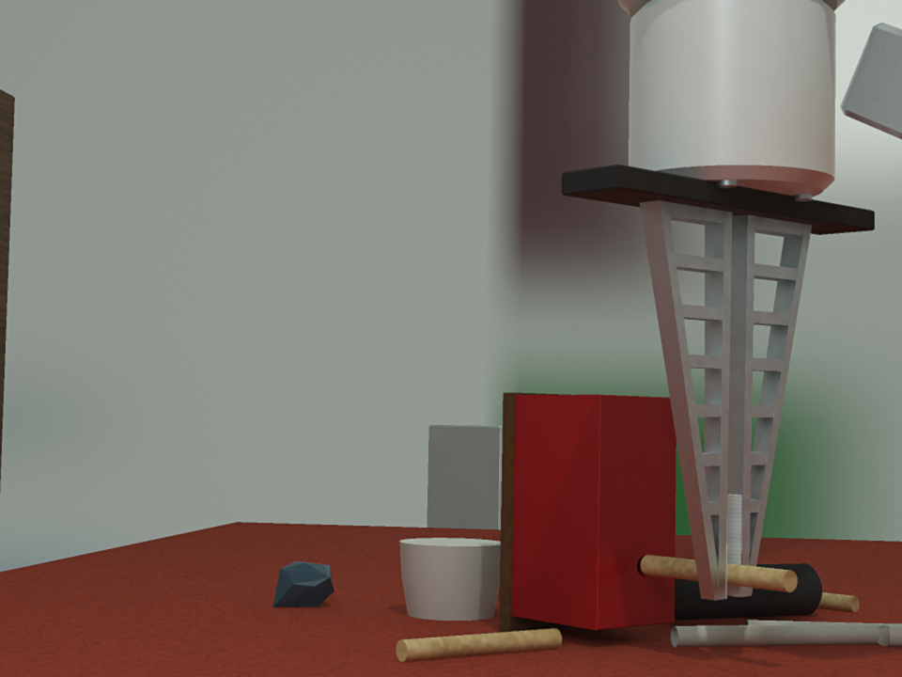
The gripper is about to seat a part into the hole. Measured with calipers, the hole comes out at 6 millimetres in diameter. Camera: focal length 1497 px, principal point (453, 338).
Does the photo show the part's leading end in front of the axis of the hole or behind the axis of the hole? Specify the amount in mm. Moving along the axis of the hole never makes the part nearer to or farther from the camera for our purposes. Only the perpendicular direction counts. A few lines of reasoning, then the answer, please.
Leading end at (647, 564), hole at (644, 566)
Gap along the axis ≈ 5.4 mm
Pushed straight in, it lands at (634, 563)
Its miss has a component of 10.5 px toward the viewer
Scale that way ≈ 2.44 px/mm
Offset = 10.5 / 2.44 = 4.3 mm
Answer: 4.3 mm in front
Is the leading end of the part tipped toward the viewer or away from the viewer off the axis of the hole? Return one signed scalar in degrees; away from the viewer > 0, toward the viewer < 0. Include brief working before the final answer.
If it were straight, the part would be seen about 46° from end-on
It's seen about 46° from end-on
Its back end leans 46 - 46 = 0°
Answer: 0
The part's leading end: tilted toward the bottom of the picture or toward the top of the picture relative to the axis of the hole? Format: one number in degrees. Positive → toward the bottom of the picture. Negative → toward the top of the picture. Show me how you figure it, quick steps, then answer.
Leading end at (647, 564)
50 mm back along its center line: (787, 581)
If it were straight, that would be at (787, 581)
The difference has a component of 0.0 px toward the top of the picture
At about 3.9 px/mm, that's 0.0 / 3.9 = 0.0 mm
Its back end leans asin(0.0 / 50) = 0° that way
Answer: 0
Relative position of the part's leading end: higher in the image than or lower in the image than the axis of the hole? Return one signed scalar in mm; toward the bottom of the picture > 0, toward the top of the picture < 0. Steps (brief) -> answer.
Leading end at (647, 564), hole at (644, 566)
Gap along the axis ≈ 5.4 mm
Pushed straight in, it lands at (634, 563)
Its miss has a component of 1.9 px toward the top of the picture
Scale that way ≈ 3.5 px/mm
Offset = 1.9 / 3.5 = 0.5 mm
Answer: -0.5
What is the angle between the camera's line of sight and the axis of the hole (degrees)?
46
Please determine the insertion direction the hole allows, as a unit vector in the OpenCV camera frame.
[-0.62, 0.03, 0.78]
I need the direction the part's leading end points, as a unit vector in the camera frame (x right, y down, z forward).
[-0.62, 0.03, 0.78]
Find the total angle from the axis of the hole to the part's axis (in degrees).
0
